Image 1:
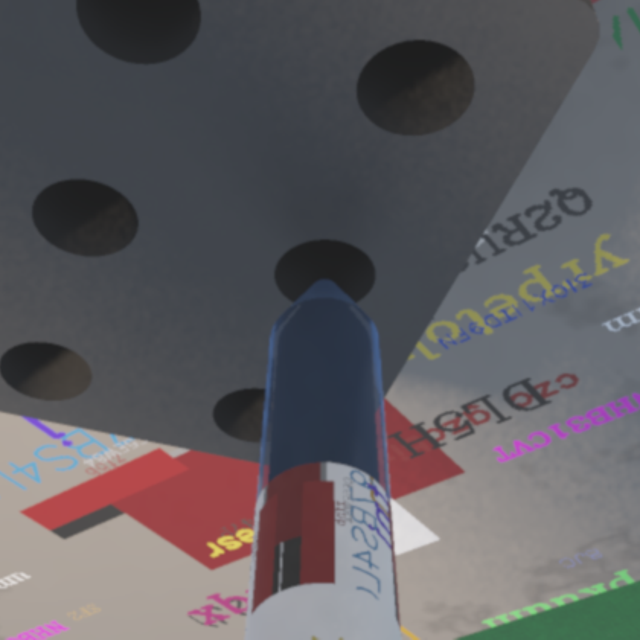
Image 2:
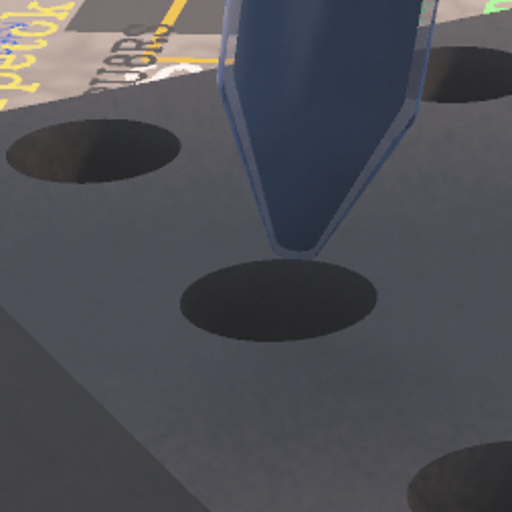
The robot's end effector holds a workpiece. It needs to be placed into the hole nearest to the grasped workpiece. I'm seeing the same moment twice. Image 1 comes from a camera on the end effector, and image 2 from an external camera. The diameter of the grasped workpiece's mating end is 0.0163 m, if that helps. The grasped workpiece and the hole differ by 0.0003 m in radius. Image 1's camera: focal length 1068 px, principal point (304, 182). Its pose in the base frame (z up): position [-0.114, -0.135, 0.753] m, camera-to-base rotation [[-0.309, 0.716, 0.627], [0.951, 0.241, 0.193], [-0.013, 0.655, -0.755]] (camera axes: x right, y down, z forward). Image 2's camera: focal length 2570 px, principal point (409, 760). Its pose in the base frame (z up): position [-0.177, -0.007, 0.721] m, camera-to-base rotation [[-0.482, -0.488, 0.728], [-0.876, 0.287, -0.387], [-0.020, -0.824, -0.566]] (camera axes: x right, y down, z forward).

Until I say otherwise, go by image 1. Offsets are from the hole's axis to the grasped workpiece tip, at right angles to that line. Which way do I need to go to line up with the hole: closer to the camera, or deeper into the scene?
Deeper into the scene.
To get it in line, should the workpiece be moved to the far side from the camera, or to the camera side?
To the far side from the camera, 2.2 mm.
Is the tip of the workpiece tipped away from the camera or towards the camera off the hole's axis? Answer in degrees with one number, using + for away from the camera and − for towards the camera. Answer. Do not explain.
+14
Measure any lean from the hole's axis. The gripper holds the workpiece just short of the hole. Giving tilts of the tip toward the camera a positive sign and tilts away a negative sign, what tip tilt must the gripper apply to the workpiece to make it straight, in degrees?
+14°
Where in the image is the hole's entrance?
(325, 275)
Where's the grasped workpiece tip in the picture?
(324, 289)
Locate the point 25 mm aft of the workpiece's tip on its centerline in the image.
(324, 387)
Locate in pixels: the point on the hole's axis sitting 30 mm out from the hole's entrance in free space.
(325, 425)
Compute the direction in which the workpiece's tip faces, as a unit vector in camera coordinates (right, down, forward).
[0.02, -0.46, 0.89]
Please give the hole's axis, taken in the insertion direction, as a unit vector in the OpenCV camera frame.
[0.01, -0.66, 0.76]
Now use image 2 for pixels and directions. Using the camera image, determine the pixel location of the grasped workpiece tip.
(294, 247)
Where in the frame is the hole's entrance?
(278, 299)
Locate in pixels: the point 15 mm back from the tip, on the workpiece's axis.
(319, 87)
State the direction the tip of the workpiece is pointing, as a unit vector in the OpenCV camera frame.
[-0.16, 0.71, 0.68]
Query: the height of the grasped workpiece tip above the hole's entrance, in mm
5.2
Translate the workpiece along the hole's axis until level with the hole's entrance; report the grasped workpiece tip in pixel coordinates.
(297, 305)
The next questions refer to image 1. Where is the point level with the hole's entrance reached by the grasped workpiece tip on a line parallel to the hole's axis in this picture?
(324, 266)
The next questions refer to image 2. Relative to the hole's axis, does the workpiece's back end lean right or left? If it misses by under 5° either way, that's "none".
Right
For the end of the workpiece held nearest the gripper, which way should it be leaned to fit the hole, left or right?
left
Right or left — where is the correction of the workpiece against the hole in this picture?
Left
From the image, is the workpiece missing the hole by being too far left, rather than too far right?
No
